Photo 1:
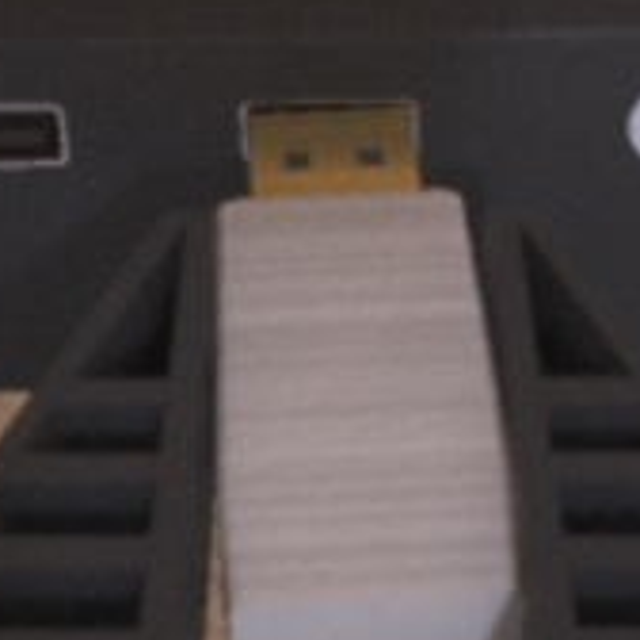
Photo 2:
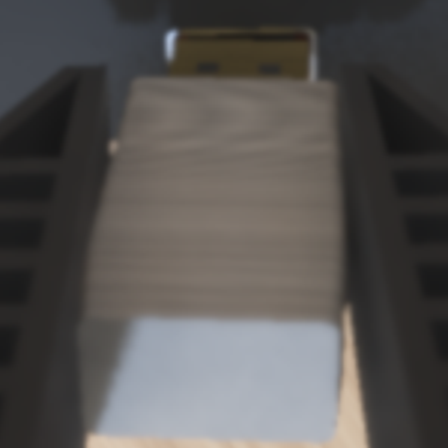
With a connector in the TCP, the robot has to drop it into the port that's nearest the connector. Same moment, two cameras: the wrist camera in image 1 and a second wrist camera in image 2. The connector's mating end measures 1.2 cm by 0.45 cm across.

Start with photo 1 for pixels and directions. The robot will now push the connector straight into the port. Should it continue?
No. Swing the connector's back end 4° left, pivoting on its tip. Then slide it straight in.
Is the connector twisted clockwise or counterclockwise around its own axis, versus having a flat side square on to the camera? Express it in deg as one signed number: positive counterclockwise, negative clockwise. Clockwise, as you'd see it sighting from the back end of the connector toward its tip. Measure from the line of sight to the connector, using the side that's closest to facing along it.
-3
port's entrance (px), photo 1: (329, 130)
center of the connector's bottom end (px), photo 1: (329, 133)
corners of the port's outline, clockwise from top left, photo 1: (244, 104), (412, 101), (412, 155), (247, 158)
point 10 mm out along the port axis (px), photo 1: (328, 223)
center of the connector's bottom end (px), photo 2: (241, 62)
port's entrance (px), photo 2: (241, 58)
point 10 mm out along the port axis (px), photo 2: (243, 111)
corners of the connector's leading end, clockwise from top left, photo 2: (174, 38), (309, 40), (308, 85), (175, 83)
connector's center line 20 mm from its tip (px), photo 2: (229, 180)
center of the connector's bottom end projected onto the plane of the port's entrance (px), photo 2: (241, 59)
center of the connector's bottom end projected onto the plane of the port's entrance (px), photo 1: (329, 128)
